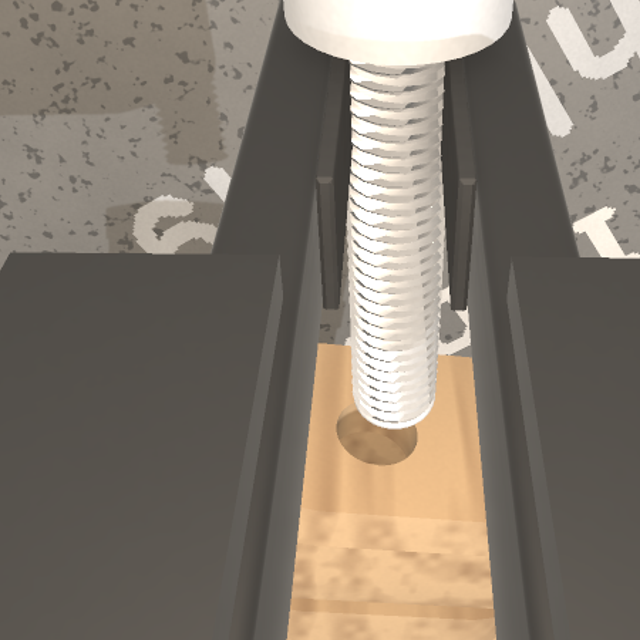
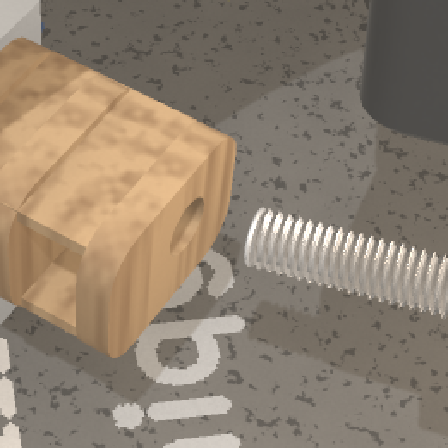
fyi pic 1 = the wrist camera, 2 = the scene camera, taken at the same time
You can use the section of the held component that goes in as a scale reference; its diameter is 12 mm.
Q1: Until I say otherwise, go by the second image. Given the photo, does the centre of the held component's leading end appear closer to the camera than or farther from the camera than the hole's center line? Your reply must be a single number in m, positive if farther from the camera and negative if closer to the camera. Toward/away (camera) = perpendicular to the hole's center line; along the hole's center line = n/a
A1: -0.005
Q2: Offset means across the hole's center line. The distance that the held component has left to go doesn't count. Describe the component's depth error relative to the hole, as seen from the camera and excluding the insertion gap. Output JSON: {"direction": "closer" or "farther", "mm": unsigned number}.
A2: {"direction": "closer", "mm": 5}
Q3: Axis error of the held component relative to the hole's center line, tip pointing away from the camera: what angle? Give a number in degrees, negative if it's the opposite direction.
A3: -2
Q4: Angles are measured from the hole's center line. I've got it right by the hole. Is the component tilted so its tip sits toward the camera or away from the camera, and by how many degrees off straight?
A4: Tip toward the camera, 2°
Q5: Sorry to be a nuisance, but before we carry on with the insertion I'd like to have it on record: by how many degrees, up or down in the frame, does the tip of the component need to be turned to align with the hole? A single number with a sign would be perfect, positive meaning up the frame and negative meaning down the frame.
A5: +11°
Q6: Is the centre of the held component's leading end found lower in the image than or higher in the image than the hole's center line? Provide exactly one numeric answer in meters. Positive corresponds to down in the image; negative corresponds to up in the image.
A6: -0.004
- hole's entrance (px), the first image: (377,430)
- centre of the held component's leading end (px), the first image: (394,395)
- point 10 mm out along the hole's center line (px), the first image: (388,384)
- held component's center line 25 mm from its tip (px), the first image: (395,267)
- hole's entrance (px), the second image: (186,227)
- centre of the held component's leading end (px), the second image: (253,236)
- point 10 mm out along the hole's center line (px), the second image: (229,248)
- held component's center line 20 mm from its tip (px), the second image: (352,262)
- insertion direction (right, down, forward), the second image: [-0.84, -0.47, 0.28]
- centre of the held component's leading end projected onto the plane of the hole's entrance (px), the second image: (189,204)
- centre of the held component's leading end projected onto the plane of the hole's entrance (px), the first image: (377,465)
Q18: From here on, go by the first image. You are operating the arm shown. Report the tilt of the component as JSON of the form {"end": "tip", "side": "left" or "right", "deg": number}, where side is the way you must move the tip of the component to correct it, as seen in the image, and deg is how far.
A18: {"end": "tip", "side": "left", "deg": 9}
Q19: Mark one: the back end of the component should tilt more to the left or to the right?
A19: right
